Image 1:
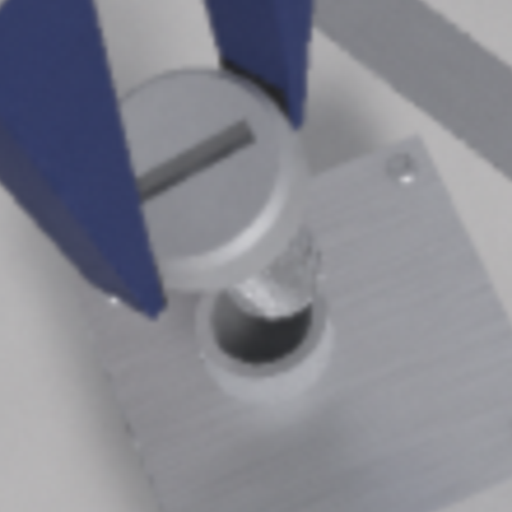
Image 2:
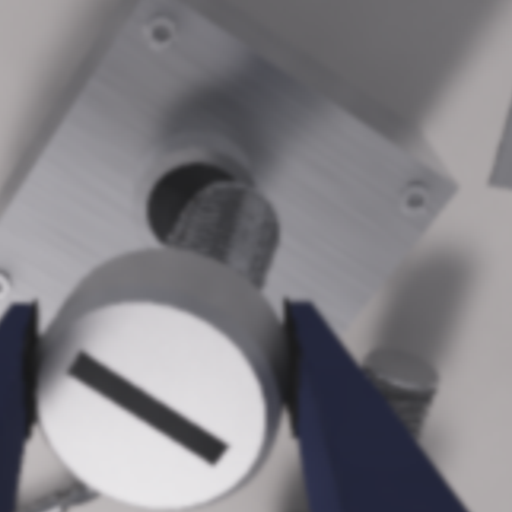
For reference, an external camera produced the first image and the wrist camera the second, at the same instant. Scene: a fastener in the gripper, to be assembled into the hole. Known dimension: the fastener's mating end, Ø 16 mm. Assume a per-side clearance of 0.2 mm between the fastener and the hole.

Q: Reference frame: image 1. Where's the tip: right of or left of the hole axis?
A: Right
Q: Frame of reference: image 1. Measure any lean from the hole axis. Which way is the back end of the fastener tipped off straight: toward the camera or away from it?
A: The back end is tipped toward the camera.
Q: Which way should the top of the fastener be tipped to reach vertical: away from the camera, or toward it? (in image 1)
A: away
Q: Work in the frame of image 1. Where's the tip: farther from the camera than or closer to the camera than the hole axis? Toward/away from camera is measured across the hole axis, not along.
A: Farther
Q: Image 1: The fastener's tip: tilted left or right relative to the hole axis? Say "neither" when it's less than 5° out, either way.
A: Right
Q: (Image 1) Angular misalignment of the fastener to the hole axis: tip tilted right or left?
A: Right
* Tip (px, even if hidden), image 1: [276, 271]
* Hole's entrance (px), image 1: [261, 317]
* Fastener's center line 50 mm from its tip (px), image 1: [201, 182]
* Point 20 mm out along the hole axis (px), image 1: [246, 261]
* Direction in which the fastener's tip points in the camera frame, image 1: [0.09, 0.38, 0.92]
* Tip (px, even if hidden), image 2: [232, 227]
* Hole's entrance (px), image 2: [196, 210]
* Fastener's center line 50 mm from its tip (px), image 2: [164, 373]
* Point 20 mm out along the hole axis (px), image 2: [200, 256]
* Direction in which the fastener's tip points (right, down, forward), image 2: [0.24, -0.43, 0.87]
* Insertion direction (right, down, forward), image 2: [0.02, -0.43, 0.90]
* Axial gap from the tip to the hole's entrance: 7.2 mm
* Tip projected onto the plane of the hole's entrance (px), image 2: [229, 211]
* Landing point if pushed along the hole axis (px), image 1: [281, 291]
